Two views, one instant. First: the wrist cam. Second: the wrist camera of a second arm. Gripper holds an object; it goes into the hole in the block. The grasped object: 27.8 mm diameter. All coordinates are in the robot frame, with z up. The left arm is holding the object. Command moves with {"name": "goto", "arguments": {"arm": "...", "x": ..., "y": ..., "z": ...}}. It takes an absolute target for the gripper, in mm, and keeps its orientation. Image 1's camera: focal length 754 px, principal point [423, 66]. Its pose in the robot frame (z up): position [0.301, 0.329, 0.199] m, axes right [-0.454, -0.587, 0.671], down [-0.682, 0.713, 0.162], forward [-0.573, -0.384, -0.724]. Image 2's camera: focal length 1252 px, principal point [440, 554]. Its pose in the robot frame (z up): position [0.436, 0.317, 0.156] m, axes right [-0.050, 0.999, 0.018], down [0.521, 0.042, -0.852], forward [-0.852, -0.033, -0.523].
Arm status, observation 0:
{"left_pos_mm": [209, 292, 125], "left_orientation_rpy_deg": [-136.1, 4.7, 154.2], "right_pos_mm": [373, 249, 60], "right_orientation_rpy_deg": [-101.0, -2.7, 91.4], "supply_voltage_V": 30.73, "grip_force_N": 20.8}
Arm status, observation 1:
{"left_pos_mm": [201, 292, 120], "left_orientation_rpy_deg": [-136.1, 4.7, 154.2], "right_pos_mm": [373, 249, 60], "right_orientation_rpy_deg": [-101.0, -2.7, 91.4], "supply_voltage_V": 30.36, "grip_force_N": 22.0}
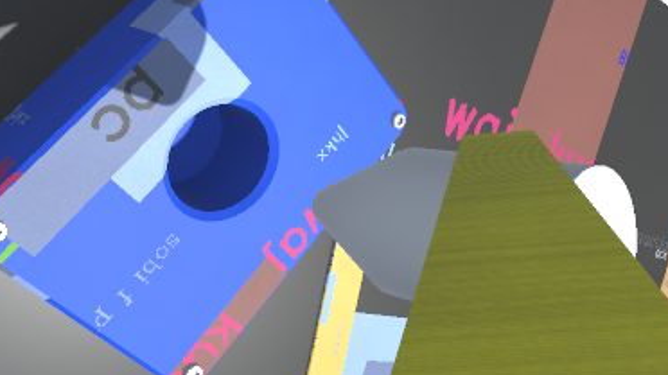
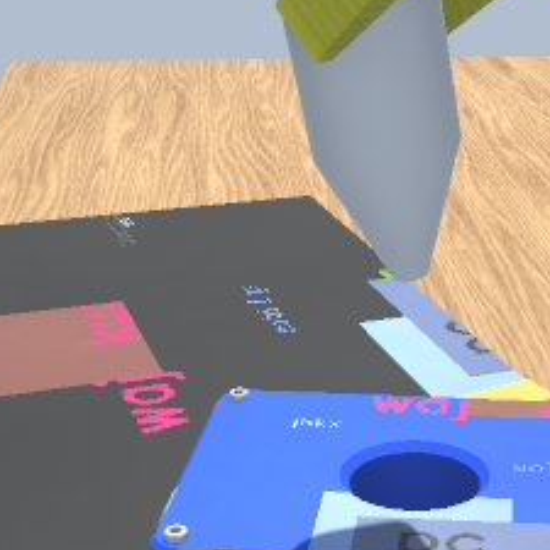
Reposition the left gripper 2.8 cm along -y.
{"name": "goto", "arguments": {"arm": "left", "x": 201, "y": 264, "z": 120}}
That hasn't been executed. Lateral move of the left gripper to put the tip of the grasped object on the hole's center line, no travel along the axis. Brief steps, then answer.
Now at [201, 292, 120]
Move by [-2, 1, 0]
x: 201 - 2 = 199
y: 292 + 1 = 293
z: 120 + 0 = 120
Answer: {"name": "goto", "arguments": {"arm": "left", "x": 199, "y": 293, "z": 120}}
